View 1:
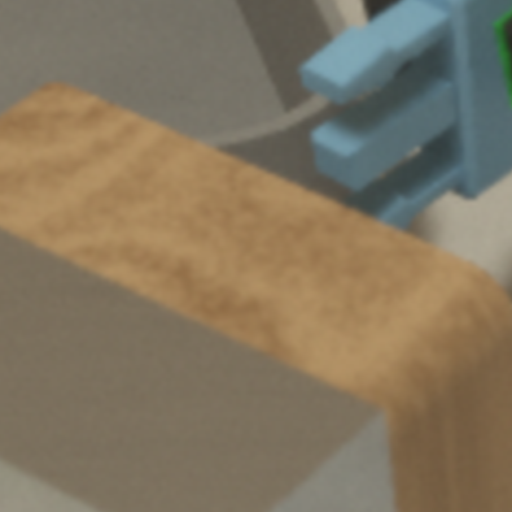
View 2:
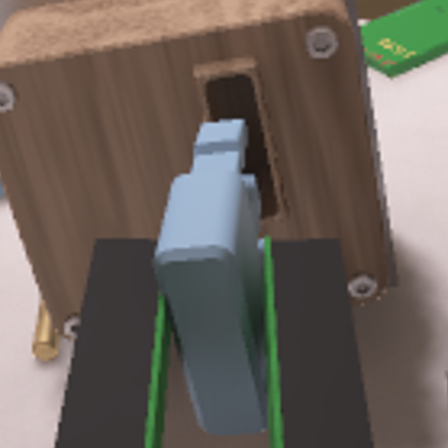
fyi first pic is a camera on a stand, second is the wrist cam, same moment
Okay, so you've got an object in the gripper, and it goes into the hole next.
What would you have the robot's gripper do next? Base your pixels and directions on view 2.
Tilt the object's tail end 4° to the right, pivoting on its leading end. Move the object 1.0 mm to the right and 3.7 mm further from the camera. Then guide it straight in.
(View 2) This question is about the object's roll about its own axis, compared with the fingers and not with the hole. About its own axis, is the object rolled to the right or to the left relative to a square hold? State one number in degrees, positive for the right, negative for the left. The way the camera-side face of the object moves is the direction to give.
-10
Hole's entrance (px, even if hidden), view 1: (231, 271)
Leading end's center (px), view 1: (331, 163)
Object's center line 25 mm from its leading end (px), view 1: (474, 65)
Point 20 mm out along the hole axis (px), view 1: (342, 182)
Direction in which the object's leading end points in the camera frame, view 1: [-0.61, 0.60, -0.52]
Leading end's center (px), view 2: (237, 190)
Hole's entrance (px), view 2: (242, 151)
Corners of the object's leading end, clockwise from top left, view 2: (200, 123), (244, 118), (271, 252), (230, 256)
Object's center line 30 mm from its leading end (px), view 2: (219, 320)
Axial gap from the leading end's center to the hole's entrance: 18.2 mm
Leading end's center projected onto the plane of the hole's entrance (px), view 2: (236, 131)
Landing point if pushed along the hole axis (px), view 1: (228, 245)
